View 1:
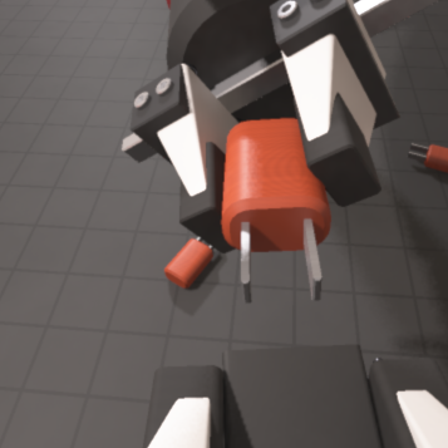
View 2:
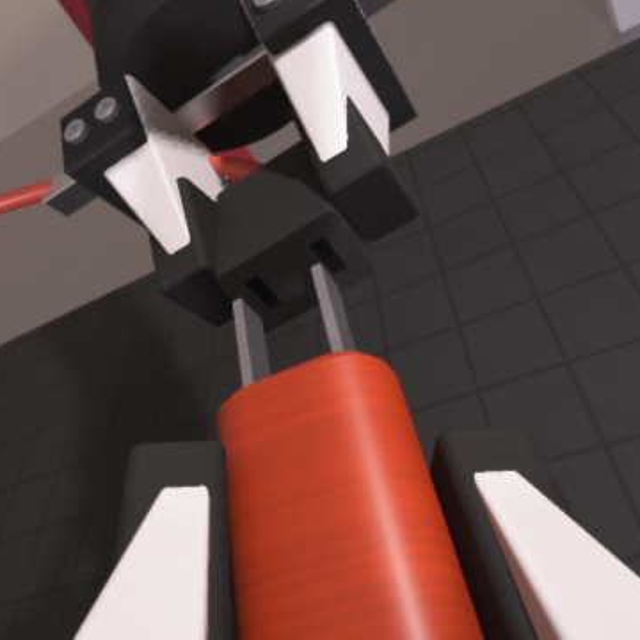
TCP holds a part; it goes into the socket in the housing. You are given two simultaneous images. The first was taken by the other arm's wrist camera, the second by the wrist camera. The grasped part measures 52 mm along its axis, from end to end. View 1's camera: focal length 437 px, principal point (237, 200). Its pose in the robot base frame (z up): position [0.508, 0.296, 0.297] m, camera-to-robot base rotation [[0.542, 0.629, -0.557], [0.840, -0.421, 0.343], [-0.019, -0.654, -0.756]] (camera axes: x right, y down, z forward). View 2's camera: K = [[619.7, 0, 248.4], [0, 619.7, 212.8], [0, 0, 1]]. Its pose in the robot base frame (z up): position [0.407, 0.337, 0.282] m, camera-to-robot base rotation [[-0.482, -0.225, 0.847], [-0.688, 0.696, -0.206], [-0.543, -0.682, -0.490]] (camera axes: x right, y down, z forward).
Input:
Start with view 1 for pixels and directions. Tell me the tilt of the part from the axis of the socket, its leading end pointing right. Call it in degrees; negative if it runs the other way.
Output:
-2
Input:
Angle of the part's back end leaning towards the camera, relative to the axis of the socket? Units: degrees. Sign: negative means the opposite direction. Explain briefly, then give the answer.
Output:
Leading end at (281, 292)
50 mm back along its center line: (269, 145)
If it were straight, that would be at (258, 108)
The difference has a component of 34.4 px away from the camera
At about 2.84 px/mm, that's 34.4 / 2.84 = 12.1 mm
Its back end leans asin(12.1 / 50) = 14° that way, so its leading end points towards the camera
So: -14
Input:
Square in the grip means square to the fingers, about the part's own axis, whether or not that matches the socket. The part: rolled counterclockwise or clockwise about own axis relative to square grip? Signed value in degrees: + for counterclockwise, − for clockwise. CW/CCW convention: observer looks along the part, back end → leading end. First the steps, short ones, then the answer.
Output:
Across its leading end, its midline runs from (242, 293) to (321, 290)
Square in the fingers, that would run from (248, 305) to (317, 278)
So it's rolled about 28° counterclockwise
So: 28
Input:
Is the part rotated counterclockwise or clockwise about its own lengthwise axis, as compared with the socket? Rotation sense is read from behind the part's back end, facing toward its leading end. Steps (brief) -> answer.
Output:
Across its leading end, its midline runs from (242, 293) to (321, 290)
Matched to the socket, that would run from (242, 291) to (321, 292)
So it's rolled about 5° clockwise
So: Clockwise
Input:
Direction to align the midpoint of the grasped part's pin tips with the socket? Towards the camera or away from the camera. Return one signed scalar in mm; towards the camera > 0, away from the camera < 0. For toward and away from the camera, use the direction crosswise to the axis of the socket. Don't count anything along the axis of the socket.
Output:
-5.7
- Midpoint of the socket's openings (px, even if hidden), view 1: (287, 362)
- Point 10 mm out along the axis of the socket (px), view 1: (280, 308)
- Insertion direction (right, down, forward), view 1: [0.05, 0.79, -0.61]
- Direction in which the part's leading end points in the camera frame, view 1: [-0.02, 0.63, -0.78]
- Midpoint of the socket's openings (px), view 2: (295, 275)
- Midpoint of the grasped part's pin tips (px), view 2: (284, 292)
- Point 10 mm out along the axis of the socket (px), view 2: (302, 314)
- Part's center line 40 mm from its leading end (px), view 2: (348, 603)
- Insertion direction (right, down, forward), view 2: [-0.04, -0.50, 0.86]
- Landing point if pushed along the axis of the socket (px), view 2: (278, 251)
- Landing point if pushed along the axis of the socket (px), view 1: (289, 351)
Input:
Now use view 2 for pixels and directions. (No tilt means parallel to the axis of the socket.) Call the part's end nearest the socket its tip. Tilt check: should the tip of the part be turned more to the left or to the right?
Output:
right
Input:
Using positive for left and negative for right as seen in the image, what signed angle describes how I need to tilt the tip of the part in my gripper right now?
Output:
-2°
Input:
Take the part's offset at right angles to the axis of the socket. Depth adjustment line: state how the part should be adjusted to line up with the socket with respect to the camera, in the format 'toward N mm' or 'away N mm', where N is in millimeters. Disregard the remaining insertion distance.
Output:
away 5.3 mm
